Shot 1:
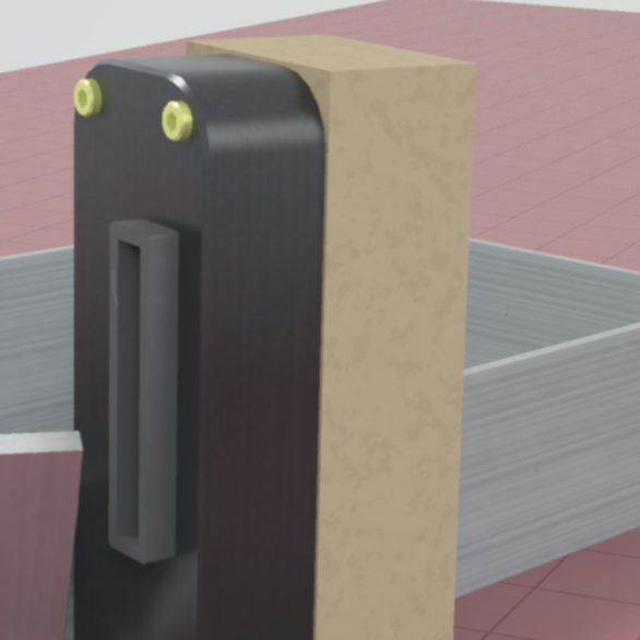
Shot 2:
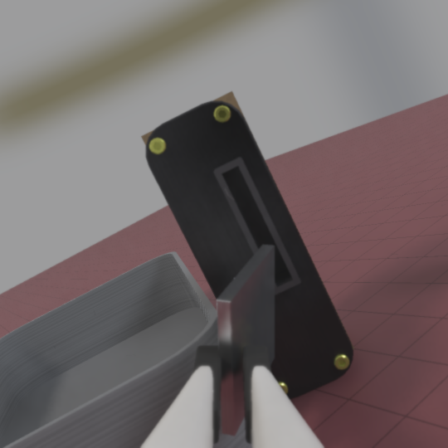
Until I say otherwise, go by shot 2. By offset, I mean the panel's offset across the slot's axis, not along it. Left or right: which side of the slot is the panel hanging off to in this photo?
right
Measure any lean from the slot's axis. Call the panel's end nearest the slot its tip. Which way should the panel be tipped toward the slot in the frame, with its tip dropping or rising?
dropping
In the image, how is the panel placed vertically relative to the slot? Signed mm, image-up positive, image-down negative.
-22 mm
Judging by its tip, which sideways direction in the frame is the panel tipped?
Right
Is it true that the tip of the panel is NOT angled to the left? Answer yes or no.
yes
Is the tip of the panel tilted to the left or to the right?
The tip is tilted to the right.
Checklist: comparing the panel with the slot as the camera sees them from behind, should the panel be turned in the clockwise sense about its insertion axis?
No
